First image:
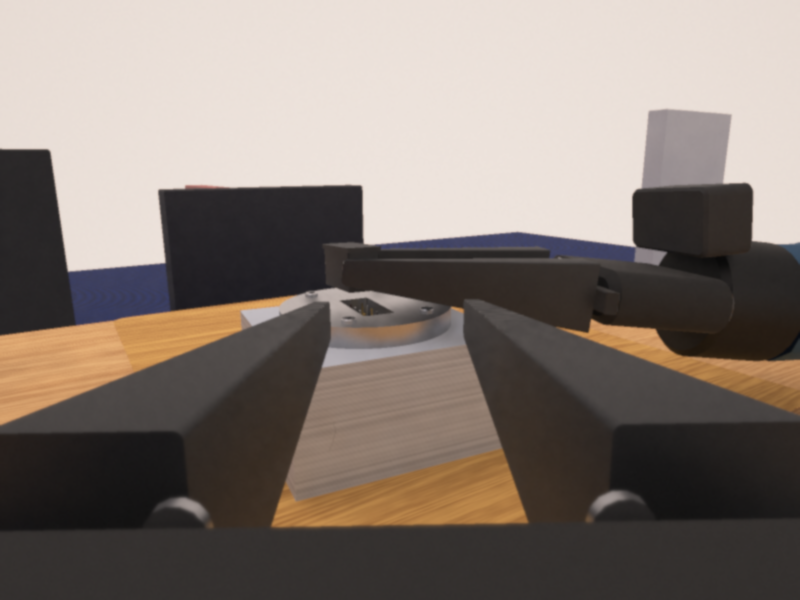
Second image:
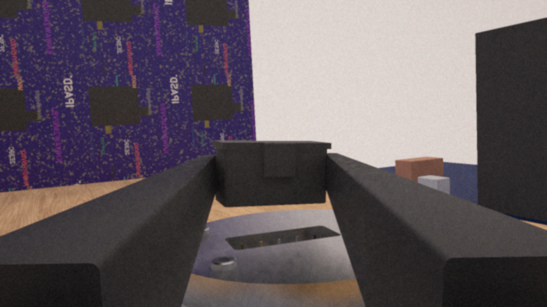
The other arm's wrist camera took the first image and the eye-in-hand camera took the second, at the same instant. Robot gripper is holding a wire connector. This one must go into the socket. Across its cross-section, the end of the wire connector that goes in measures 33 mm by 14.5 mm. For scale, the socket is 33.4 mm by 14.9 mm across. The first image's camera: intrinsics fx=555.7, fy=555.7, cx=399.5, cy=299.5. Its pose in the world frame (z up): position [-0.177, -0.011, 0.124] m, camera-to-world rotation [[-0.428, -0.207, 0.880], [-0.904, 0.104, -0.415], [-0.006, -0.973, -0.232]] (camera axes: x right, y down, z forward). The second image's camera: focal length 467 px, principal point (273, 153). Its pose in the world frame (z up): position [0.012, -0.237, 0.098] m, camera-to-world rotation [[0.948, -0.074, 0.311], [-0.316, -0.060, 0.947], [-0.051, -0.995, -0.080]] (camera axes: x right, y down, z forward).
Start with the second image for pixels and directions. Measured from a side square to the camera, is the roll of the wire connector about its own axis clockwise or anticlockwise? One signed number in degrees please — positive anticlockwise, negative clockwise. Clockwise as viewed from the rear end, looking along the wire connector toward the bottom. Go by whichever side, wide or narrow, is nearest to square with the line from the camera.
18
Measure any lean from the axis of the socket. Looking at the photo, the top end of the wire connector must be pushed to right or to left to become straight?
left
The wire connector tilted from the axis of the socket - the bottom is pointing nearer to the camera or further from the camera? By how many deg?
Nearer, 1 degree
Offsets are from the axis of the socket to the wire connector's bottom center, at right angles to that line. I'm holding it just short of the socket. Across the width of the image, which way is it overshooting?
To the left.
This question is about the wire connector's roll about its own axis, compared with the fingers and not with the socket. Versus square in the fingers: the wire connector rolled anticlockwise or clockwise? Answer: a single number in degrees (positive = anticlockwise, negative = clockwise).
18
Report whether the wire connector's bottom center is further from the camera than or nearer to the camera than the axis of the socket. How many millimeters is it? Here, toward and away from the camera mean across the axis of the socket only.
Further, 6.2 mm
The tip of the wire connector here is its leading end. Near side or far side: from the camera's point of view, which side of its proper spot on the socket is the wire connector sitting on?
Far side
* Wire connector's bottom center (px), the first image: (351, 287)
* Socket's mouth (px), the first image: (365, 306)
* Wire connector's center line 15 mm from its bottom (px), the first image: (350, 254)
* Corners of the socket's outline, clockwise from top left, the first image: (338, 300), (367, 297), (395, 312), (364, 316)
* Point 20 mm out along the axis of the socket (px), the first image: (364, 263)
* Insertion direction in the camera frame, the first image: [0.01, 0.97, 0.23]
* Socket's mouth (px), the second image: (282, 236)
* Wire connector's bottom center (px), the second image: (270, 201)
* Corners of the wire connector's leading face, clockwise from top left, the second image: (214, 199), (309, 196), (327, 203), (224, 207)
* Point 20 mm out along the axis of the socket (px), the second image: (279, 172)
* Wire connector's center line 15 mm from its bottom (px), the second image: (271, 154)
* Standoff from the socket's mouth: 10.0 mm
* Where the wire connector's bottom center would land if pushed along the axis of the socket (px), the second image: (272, 232)
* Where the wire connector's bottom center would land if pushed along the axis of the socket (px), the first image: (352, 308)
